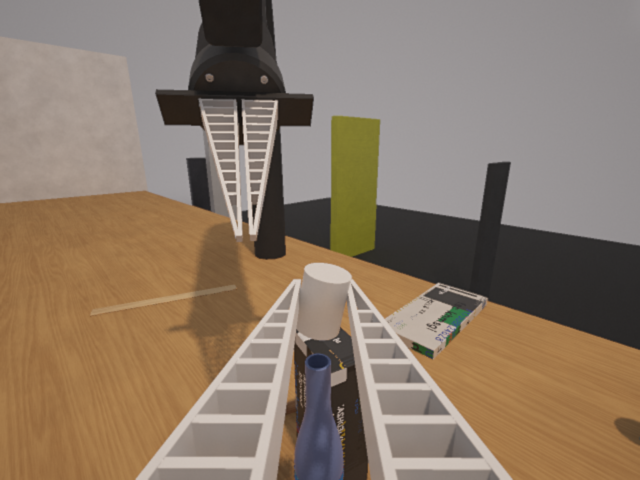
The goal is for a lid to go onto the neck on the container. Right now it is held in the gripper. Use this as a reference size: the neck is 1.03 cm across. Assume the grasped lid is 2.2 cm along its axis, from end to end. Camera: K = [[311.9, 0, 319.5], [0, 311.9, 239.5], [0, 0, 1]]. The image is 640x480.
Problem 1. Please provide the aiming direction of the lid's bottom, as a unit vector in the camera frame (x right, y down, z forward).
[-0.18, 0.94, 0.29]
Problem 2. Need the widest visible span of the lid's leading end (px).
45 px
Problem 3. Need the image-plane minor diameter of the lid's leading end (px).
25 px
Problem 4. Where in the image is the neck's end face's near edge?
(318, 370)
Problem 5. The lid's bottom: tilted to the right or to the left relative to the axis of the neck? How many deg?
Left, 11°
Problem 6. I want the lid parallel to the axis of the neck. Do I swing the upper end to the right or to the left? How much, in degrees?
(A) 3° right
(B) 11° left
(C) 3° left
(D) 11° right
B
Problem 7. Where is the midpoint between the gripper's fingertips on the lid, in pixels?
(323, 285)
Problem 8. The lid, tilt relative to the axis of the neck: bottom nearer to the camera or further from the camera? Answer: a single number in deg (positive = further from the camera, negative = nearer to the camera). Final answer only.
1
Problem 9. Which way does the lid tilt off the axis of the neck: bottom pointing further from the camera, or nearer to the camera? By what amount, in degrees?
Further, 1°
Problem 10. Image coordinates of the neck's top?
(317, 361)
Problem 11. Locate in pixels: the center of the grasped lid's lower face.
(316, 326)
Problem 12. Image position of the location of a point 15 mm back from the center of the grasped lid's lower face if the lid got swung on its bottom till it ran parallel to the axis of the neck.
(316, 290)
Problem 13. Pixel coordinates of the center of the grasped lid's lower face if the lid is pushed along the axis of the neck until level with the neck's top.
(317, 365)
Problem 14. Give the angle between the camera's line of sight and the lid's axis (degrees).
58°
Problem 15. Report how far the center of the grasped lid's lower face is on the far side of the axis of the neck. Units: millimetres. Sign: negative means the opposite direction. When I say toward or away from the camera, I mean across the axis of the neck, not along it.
-3
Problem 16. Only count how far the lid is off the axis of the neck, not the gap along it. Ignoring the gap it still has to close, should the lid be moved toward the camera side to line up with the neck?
No
